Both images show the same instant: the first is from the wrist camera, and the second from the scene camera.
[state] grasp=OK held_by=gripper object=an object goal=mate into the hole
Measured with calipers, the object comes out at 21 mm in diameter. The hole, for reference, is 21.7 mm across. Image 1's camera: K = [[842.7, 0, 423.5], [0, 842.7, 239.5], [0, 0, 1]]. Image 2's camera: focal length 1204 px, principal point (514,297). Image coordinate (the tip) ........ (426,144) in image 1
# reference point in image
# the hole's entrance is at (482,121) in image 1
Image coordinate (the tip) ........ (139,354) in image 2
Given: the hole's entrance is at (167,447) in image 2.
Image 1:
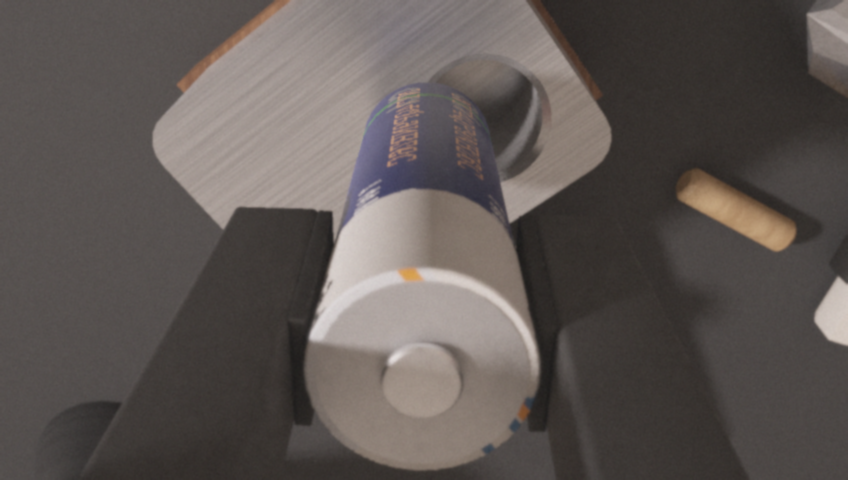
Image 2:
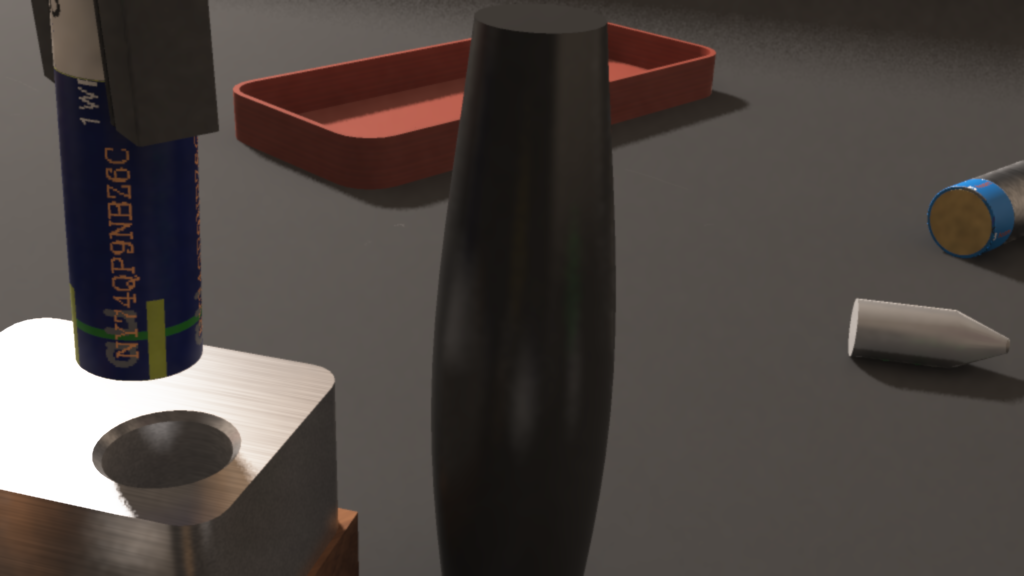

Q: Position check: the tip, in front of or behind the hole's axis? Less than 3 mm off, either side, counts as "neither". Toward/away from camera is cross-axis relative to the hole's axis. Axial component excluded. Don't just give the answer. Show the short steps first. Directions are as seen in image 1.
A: Image 1: tip at (426,144), hole at (482,121)
Image 2: tip at (139,354), hole at (167,447)
Let g be the gap along the axis, d the offset away from image 1's camera, and s the offset to the right in image 1
s ≈ -9.9 mm
In image 1 it looks 2.1 mm out along the axis: 0.32 g + 0.94 d + 0.1 s = 2.1
In image 2 it looks 16.3 mm out along the axis: 0.85 g - 0.22 d - 0.48 s = 16.3
Solving: g = 13.3 mm, d = -1.2 mm
Final answer: neither
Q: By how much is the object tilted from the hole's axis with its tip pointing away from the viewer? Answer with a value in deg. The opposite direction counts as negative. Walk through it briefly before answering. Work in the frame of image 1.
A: If it were straight, the object would be seen about 20° from end-on
It's seen about 17° from end-on
Its rear end leans 20 - 17 = 3° toward the viewer, so its tip points away from the viewer
Final answer: 3
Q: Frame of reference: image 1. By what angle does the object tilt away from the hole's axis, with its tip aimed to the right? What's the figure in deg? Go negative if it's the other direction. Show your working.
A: Tip at (426,144)
50 mm back along its center line: (423,278)
If it were straight, that would be at (422,297)
The difference has a component of 3.0 px to the right
At about 9.0 px/mm, that's 3.0 / 9.0 = 0.3 mm
Its rear end leans asin(0.3 / 50) = 0° that way
Final answer: 0
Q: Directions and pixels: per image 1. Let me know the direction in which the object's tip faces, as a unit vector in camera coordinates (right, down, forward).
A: [0.01, -0.40, 0.92]
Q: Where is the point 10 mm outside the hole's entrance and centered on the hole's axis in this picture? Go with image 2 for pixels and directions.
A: (162,396)
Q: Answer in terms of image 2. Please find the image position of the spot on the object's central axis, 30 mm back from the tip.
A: (131,188)
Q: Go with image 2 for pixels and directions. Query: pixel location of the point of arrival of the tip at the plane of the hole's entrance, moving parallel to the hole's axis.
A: (146,421)
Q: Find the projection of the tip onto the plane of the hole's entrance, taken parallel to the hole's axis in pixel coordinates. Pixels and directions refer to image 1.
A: (427,119)
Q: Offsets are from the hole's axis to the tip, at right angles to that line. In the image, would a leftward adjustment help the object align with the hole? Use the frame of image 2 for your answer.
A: No
